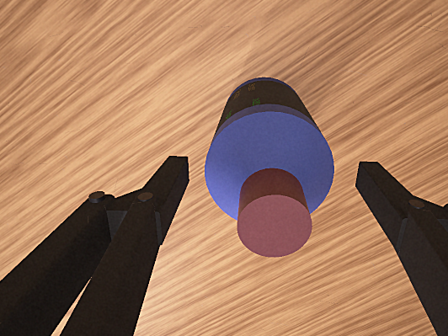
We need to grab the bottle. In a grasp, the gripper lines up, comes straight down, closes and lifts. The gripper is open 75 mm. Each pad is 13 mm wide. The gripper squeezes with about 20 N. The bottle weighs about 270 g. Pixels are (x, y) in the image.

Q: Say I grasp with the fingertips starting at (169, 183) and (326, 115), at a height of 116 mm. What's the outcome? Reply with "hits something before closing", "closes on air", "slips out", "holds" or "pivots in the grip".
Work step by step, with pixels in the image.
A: Way in: clear.
The fingers overlap it by 1 mm from their tips.
They meet a corner or a slope.
That's too steep for friction to hold.
Answer: slips out
